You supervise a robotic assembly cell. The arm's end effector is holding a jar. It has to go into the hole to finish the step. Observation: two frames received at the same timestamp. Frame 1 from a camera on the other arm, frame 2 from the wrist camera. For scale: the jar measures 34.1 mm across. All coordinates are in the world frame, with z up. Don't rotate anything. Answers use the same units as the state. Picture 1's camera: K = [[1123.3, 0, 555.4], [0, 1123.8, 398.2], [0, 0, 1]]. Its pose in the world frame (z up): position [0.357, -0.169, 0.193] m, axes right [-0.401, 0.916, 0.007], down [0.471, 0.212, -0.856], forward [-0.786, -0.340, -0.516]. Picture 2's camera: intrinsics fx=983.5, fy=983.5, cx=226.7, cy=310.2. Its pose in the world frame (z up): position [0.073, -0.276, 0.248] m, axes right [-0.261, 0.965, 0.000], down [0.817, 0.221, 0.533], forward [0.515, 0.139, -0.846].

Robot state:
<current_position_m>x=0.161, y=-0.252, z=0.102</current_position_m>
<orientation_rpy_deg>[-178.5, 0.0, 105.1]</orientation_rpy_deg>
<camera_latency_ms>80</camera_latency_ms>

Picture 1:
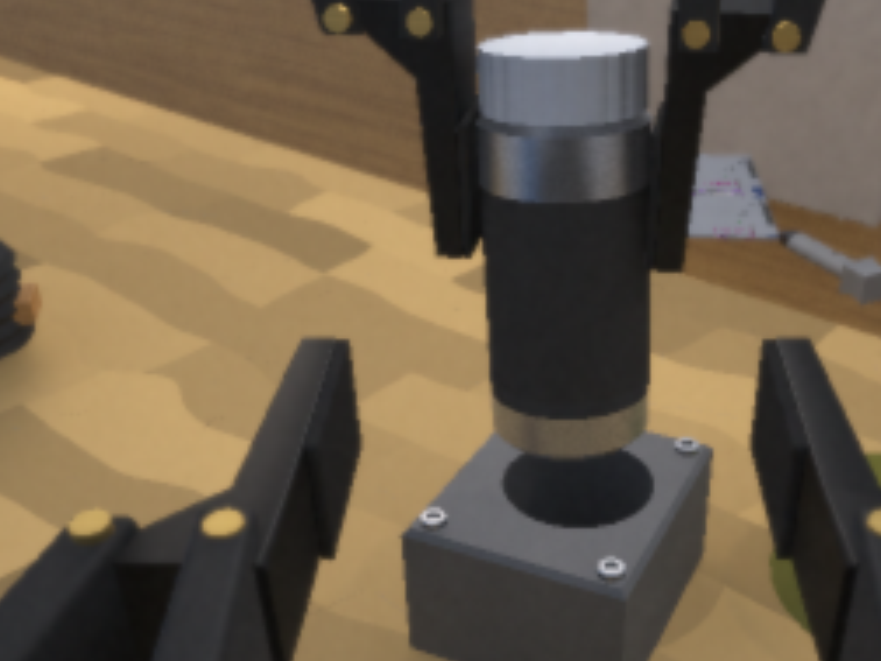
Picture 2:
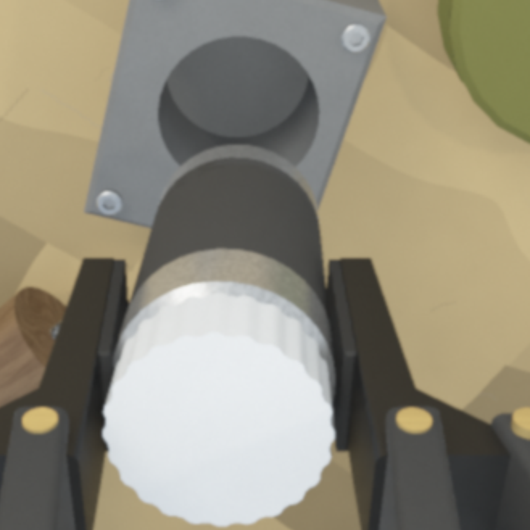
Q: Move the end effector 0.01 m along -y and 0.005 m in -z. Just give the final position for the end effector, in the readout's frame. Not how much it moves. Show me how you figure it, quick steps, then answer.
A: Now at x=0.161, y=-0.252, z=0.102
Move by x=0.000, y=-0.010, z=-0.005
x: 0.161 + 0.000 = 0.161
y: -0.252 - 0.010 = -0.262
z: 0.102 - 0.005 = 0.097
So: x=0.161, y=-0.262, z=0.097
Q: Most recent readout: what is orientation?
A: [-178.5, 0.0, 105.1]
